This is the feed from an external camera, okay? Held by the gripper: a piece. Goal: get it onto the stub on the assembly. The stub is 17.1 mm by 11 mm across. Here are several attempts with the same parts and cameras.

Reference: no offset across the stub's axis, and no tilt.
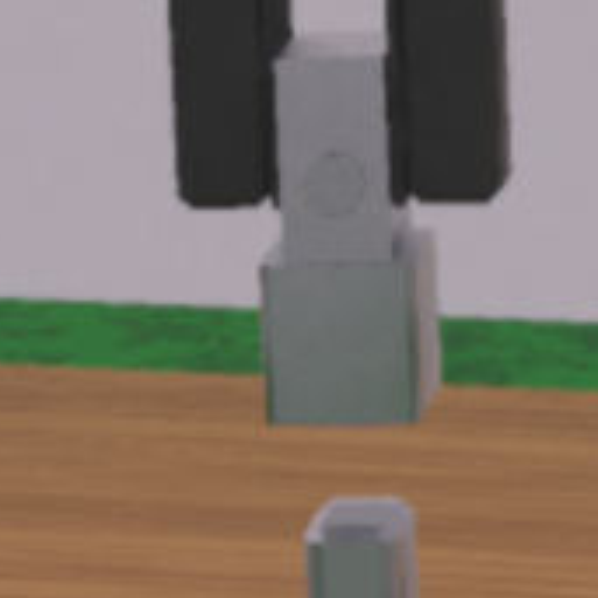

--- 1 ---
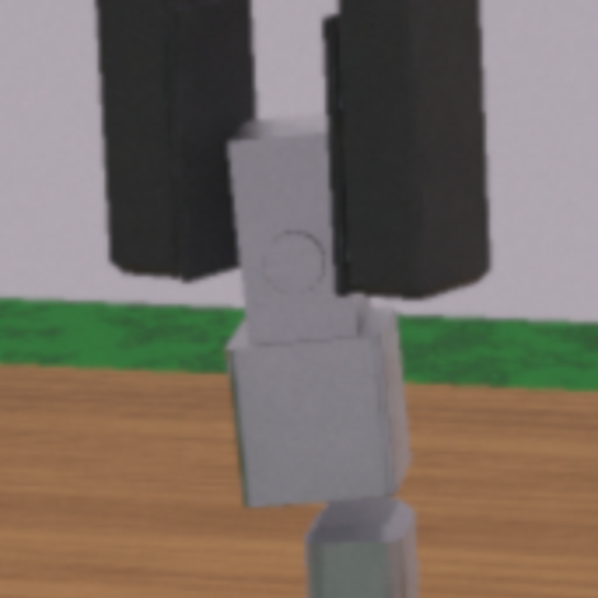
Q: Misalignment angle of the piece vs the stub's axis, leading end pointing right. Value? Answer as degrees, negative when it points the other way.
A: 4

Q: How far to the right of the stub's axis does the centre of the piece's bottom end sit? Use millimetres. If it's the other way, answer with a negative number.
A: -3.3

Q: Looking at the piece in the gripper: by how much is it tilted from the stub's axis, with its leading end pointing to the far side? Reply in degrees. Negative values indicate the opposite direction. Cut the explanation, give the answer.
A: -3

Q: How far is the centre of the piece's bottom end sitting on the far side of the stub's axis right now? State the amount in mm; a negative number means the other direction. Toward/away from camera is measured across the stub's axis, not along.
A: 0.7
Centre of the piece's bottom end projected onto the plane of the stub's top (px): (329, 511)

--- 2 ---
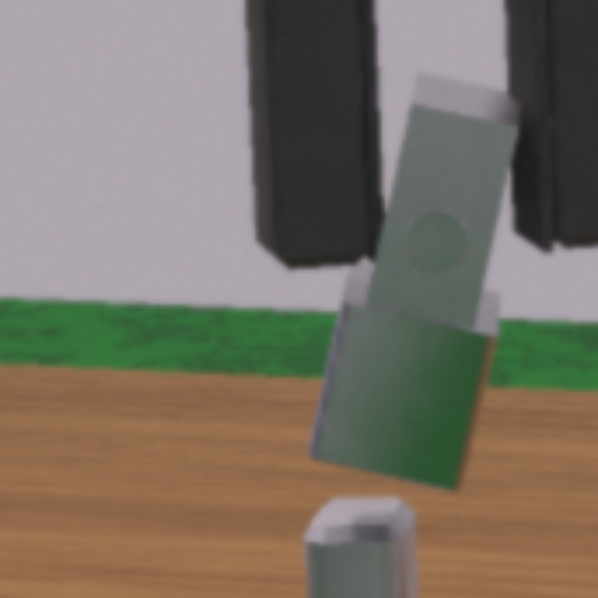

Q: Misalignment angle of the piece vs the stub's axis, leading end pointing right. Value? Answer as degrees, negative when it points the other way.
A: -15

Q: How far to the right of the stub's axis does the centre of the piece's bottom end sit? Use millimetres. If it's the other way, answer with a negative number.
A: 3.4

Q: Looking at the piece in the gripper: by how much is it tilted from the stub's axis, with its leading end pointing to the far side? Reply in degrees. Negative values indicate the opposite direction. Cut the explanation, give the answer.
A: 2

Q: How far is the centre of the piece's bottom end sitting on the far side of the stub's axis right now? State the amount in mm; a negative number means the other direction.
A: -7.3
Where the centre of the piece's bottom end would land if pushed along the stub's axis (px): (390, 524)

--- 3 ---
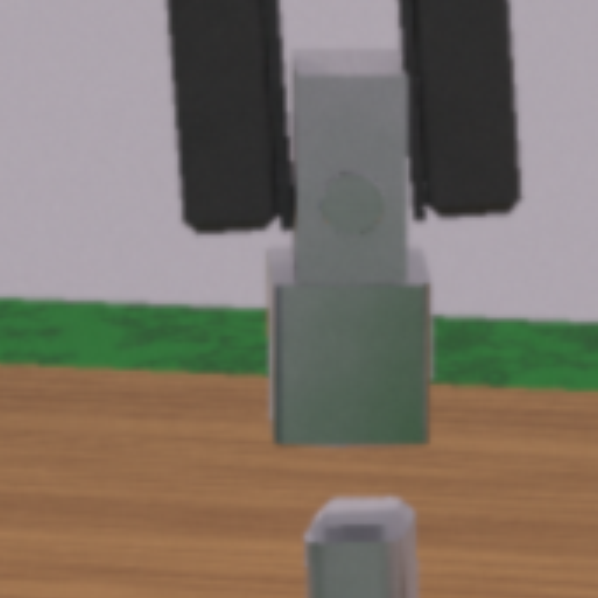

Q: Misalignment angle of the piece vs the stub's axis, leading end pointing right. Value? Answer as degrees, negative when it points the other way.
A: -2

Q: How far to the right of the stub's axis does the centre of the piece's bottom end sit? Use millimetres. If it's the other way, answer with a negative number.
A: -0.8

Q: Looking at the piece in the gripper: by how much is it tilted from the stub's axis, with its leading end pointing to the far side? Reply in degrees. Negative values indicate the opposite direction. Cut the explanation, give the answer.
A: 0

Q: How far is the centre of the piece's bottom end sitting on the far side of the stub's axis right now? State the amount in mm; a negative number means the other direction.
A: -4.5
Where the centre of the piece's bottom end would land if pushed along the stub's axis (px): (352, 520)

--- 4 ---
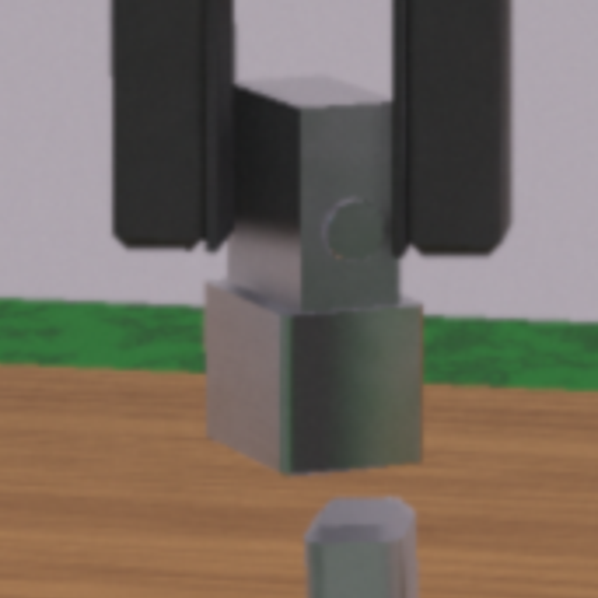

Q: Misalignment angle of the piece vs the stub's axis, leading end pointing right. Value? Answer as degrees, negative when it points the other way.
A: -2

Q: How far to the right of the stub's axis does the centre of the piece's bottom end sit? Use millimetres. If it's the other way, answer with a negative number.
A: -4.8

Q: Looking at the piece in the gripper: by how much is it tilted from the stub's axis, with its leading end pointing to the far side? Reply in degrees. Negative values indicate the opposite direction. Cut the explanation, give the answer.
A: 0

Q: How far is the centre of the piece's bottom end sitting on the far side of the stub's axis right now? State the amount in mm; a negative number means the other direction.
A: 0.8
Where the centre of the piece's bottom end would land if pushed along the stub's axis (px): (315, 511)

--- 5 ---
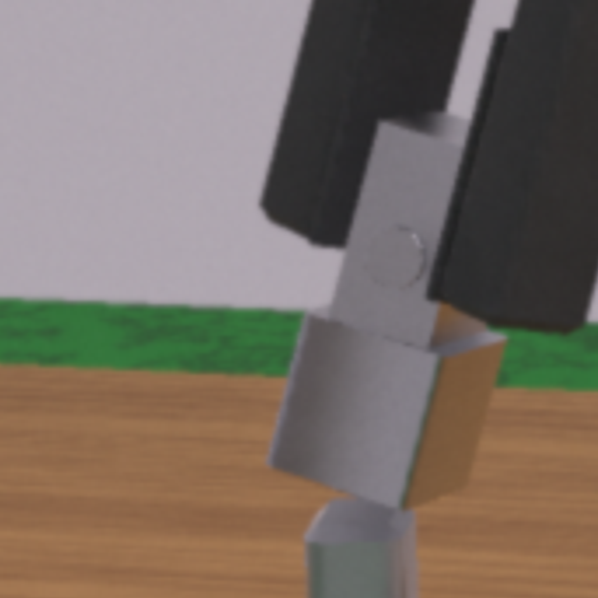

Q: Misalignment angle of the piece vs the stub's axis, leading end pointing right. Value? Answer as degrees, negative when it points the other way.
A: -17

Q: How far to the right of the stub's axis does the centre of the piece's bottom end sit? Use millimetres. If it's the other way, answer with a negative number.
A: 1.0

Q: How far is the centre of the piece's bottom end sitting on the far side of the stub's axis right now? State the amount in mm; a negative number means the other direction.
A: 1.8
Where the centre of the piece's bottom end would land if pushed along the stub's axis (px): (368, 507)

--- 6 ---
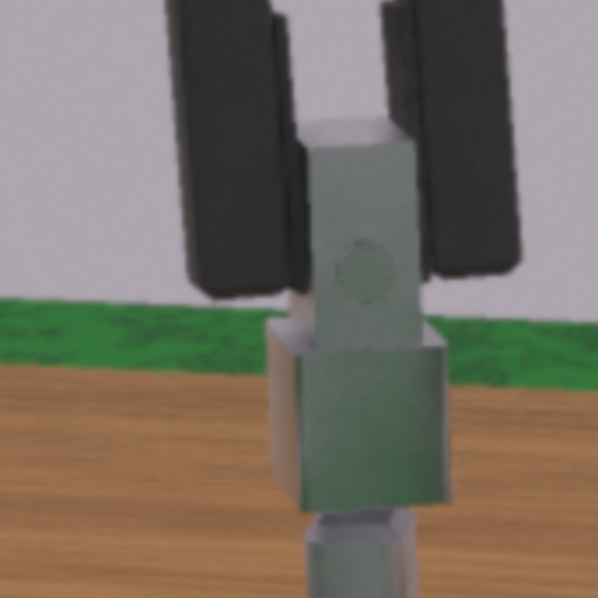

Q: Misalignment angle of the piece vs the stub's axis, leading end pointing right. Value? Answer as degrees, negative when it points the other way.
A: 0

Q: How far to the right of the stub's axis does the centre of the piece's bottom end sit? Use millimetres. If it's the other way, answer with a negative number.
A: 0.3

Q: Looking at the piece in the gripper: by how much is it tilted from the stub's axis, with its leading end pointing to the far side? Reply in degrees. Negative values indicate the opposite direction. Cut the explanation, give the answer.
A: 0

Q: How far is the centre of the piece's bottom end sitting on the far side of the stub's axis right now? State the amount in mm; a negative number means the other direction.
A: 2.5
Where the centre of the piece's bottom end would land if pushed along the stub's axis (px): (362, 506)

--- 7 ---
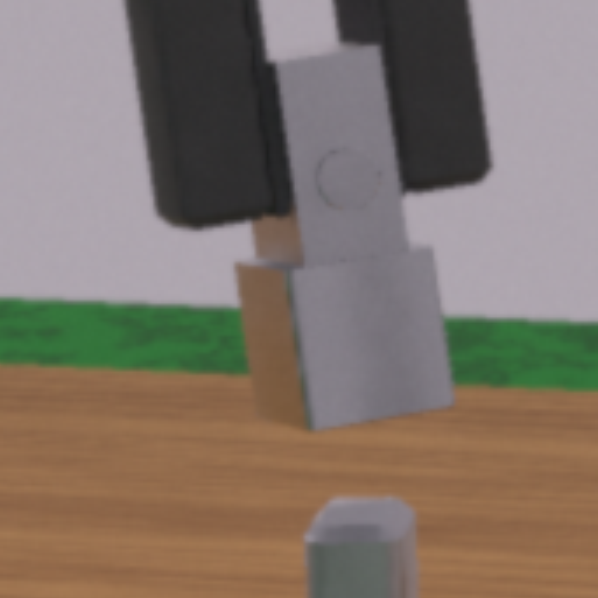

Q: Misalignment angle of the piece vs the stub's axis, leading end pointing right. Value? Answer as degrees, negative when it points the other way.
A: 6

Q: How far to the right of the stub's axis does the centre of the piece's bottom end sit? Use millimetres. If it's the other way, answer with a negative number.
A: 0.0

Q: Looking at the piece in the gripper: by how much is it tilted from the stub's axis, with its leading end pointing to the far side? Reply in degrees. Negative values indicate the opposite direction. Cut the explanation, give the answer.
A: -5

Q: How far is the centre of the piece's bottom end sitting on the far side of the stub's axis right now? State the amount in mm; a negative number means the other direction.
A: 0.0
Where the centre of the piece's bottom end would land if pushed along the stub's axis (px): (359, 511)
